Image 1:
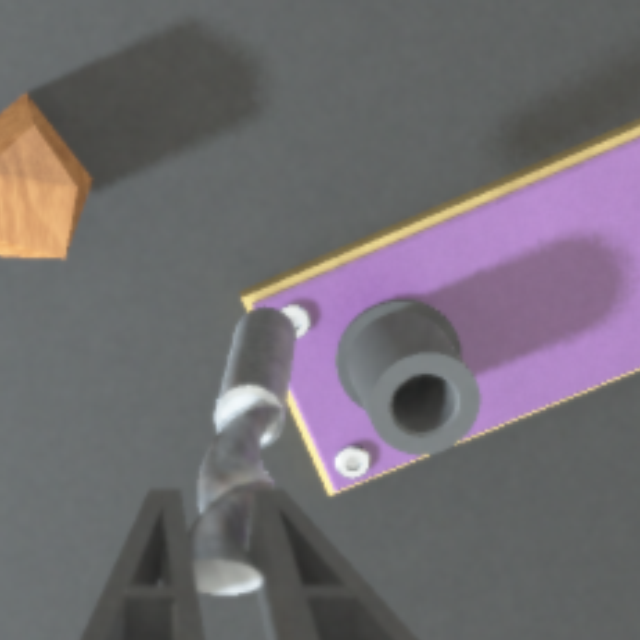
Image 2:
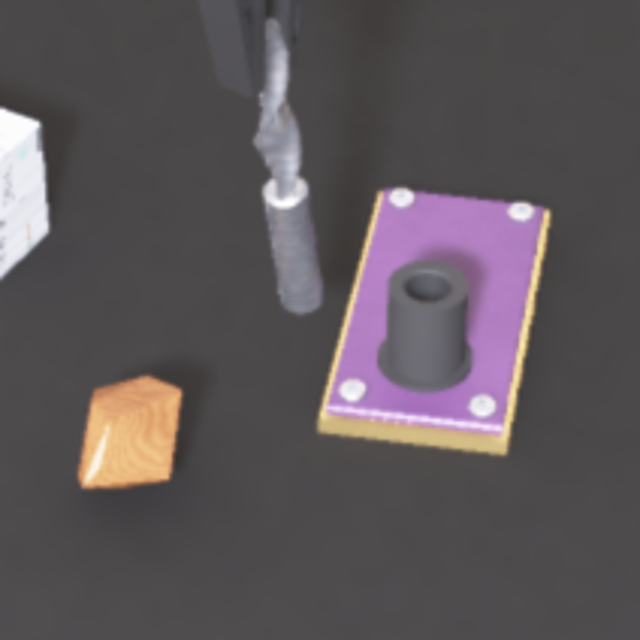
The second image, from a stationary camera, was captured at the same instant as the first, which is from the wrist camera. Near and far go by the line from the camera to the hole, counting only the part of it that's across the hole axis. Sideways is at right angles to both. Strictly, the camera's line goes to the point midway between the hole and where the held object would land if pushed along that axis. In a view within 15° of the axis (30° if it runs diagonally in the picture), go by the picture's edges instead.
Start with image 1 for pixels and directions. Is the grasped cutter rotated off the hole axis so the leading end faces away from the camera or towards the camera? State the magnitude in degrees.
5 degrees away
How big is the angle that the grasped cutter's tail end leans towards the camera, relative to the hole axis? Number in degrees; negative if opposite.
5
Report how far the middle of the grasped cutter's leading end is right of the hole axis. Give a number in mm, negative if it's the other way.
-18.6
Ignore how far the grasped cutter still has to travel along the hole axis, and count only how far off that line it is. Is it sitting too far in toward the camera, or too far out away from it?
Too far in toward the camera
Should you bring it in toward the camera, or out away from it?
Out away from it
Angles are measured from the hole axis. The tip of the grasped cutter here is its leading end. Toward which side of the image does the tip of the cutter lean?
Right
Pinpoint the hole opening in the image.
(424, 404)
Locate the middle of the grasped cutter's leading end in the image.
(266, 333)
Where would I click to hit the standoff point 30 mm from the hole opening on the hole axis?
(468, 479)
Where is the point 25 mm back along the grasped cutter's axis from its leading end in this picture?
(255, 389)
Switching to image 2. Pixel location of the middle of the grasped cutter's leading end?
(302, 300)
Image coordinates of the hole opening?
(428, 285)
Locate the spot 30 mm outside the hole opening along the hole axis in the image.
(432, 183)
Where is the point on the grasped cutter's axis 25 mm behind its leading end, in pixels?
(291, 225)
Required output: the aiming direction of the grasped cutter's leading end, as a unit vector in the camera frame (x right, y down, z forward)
[0.05, 0.65, 0.75]
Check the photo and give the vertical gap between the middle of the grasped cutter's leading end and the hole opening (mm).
7.5
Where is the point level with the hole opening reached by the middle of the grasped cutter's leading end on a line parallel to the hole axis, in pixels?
(302, 325)
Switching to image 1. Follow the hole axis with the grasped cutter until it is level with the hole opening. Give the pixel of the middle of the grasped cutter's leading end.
(260, 318)
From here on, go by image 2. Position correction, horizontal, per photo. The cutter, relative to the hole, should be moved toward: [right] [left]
Right
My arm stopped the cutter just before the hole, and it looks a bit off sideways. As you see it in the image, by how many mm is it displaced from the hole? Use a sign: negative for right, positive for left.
+28.9 mm
